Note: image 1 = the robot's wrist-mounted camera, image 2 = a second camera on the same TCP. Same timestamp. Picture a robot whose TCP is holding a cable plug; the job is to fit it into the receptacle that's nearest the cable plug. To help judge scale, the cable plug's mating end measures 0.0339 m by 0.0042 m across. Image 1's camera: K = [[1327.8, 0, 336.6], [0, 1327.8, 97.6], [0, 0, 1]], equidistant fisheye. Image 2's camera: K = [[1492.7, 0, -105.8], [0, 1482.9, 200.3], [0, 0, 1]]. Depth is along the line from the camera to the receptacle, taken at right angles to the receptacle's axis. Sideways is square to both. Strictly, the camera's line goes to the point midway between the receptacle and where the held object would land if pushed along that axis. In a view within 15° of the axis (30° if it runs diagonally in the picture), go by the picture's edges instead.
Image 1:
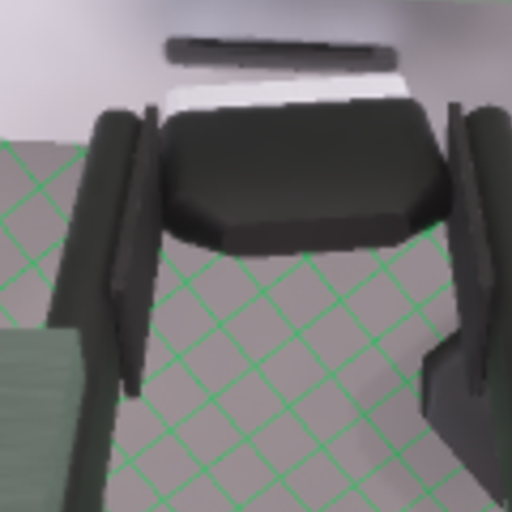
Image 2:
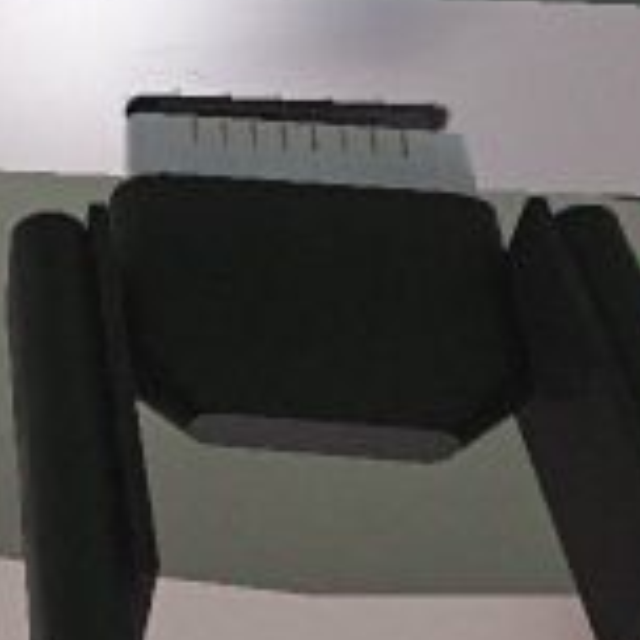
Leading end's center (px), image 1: (286,92)
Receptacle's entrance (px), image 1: (280,55)
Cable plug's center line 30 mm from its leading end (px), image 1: (310,206)
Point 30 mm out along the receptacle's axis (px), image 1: (279,168)
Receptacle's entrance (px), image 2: (286,114)
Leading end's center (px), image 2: (293,135)
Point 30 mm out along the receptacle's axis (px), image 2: (342,337)
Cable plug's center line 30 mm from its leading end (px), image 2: (316,376)
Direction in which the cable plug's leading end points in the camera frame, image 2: [0.11, -0.74, 0.66]
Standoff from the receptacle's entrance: 6.1 mm
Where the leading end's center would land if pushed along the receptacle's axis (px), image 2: (283,95)
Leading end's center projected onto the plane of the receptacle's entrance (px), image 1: (286,72)
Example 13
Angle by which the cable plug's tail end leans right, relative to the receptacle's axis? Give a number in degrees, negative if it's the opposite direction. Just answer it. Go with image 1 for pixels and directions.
6
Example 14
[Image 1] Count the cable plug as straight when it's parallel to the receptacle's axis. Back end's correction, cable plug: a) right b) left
b
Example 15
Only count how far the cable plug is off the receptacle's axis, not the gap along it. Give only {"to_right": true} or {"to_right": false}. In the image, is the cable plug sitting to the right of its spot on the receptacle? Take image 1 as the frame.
{"to_right": true}
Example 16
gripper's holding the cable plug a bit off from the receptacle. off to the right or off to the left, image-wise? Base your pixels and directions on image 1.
to the right
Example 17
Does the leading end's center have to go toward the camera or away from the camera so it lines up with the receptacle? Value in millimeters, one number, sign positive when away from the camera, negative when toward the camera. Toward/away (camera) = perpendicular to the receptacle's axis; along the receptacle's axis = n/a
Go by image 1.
-2.8
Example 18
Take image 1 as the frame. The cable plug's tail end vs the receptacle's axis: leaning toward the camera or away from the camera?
Toward
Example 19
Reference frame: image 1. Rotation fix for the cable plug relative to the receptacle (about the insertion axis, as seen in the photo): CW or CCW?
CW
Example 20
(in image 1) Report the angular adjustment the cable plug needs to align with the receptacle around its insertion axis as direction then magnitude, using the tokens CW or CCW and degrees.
CW 3
